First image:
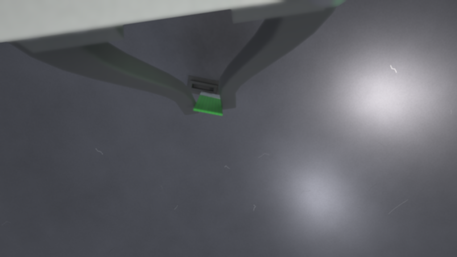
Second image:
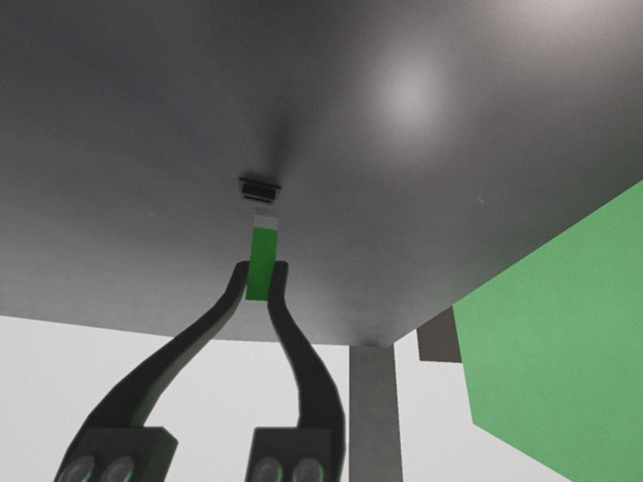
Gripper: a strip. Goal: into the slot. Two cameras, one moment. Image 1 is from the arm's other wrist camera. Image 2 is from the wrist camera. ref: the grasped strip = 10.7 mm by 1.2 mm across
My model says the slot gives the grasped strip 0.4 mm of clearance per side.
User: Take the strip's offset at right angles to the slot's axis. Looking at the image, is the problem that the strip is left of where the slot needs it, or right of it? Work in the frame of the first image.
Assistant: It's right of it.
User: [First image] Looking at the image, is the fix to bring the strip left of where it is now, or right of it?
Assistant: The fix is to bring it left.
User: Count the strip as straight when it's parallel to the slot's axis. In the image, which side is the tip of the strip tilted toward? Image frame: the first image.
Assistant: Left
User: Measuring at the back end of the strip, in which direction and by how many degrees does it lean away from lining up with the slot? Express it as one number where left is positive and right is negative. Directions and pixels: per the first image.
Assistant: -3.2°
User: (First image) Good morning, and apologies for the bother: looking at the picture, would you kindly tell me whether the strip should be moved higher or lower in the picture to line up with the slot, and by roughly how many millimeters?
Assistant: Higher, by 3.2 mm
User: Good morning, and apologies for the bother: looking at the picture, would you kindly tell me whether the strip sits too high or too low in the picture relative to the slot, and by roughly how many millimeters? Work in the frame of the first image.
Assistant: Too low, by 3.2 mm
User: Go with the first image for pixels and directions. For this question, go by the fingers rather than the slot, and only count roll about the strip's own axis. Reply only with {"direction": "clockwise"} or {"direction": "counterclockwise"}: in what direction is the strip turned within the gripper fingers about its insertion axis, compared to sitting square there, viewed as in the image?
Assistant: {"direction": "clockwise"}
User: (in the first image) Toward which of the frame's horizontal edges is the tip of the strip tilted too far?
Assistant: Toward the top edge
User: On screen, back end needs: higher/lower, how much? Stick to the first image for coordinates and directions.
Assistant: Higher, 1.8°
